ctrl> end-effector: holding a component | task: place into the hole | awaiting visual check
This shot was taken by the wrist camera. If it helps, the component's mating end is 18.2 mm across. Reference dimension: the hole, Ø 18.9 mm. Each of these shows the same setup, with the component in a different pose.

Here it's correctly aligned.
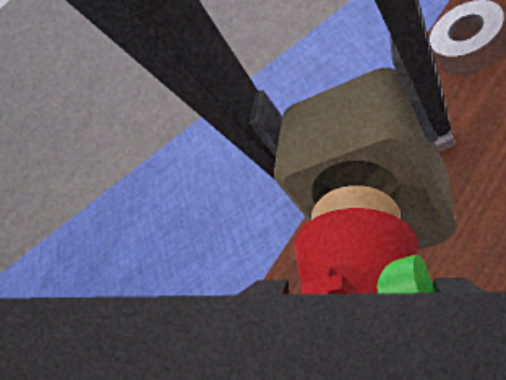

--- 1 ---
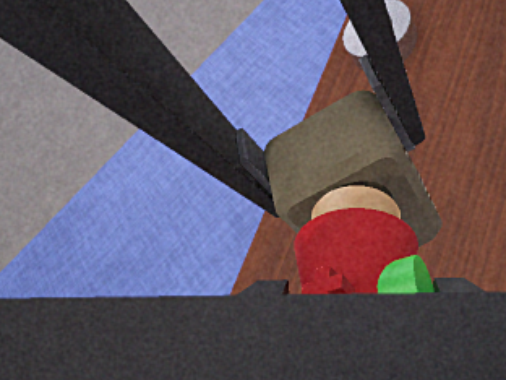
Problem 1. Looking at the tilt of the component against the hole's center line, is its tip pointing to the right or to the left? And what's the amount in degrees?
14 degrees right
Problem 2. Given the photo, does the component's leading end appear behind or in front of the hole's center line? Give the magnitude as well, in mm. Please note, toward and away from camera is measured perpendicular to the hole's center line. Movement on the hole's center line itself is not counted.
8 mm in front
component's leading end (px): (356, 215)

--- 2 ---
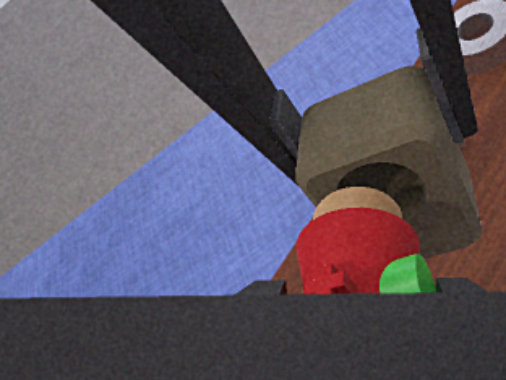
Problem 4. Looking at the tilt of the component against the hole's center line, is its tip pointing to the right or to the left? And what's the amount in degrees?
0 degrees
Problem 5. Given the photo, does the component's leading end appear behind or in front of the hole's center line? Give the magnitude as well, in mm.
3 mm behind
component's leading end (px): (357, 217)

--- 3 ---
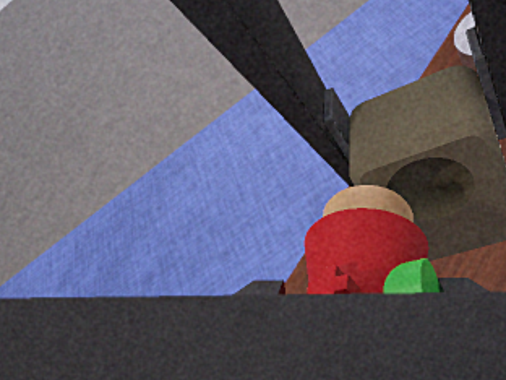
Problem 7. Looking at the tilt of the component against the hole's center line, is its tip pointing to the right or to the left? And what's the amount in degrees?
4 degrees right
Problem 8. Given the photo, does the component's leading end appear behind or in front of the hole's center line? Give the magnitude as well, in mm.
2 mm in front
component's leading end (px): (368, 214)

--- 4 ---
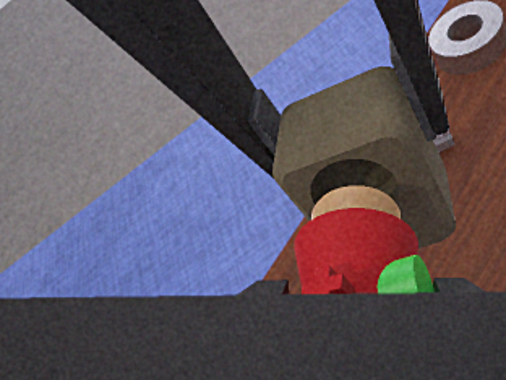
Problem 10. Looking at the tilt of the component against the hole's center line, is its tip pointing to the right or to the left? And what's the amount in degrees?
0 degrees
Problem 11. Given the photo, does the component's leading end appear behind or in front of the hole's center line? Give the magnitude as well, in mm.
0 mm
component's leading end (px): (356, 215)

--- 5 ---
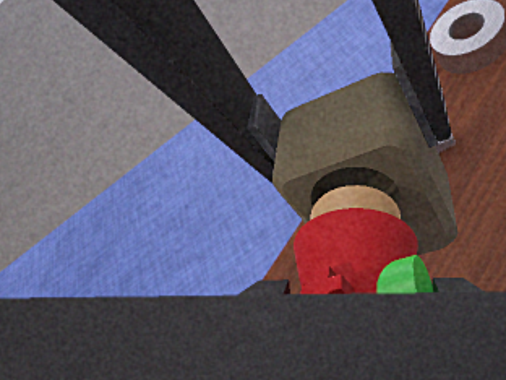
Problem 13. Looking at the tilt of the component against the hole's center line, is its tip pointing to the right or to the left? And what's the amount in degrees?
0 degrees
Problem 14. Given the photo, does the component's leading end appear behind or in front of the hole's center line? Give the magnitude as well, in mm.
0 mm
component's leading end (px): (355, 215)

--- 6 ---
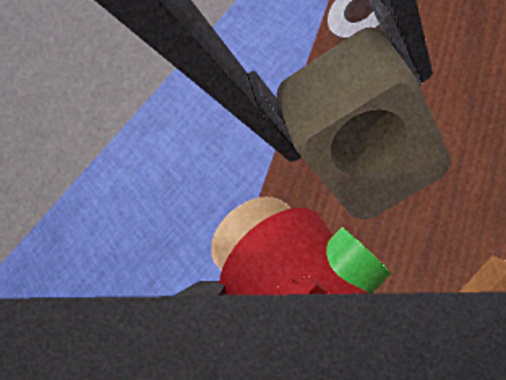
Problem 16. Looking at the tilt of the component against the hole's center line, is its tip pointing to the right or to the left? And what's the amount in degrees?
22 degrees left
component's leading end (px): (251, 233)
